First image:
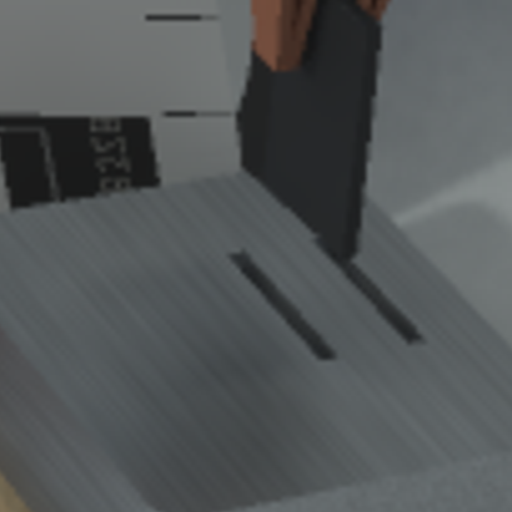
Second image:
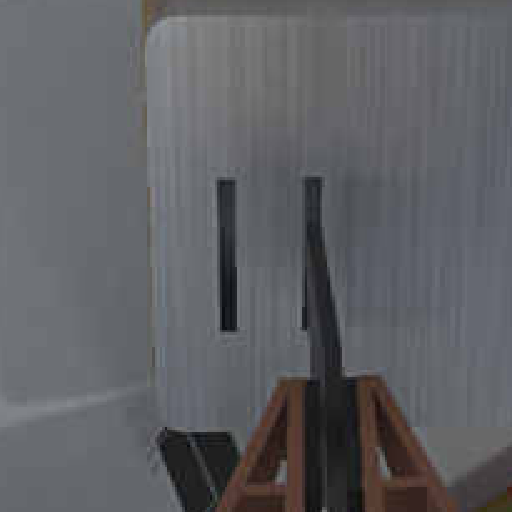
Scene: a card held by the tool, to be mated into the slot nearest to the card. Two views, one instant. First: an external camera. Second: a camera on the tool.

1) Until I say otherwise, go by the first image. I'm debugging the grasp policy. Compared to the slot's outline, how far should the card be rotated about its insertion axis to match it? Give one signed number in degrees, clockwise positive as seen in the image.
2.3°
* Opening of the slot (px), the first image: [282, 305]
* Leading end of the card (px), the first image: [297, 211]
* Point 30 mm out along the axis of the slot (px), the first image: [318, 96]
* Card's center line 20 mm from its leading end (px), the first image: [312, 67]
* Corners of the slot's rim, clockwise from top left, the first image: [226, 254], [244, 251], [340, 357], [321, 361]
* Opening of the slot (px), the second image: [312, 255]
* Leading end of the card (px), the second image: [315, 300]
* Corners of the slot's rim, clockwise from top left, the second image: [303, 177], [321, 177], [320, 330], [302, 330]
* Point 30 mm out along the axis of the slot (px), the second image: [319, 362]
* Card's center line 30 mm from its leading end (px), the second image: [334, 432]
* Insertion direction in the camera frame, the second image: [-0.08, -0.30, 0.95]
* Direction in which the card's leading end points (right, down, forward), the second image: [-0.12, -0.33, 0.94]
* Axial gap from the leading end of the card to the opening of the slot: 13.6 mm
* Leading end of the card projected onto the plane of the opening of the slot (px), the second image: [312, 255]
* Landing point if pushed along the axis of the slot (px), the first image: [281, 305]
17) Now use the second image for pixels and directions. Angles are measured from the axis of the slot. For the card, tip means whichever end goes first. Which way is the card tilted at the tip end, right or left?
Left
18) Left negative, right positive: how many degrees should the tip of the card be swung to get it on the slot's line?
2.2°
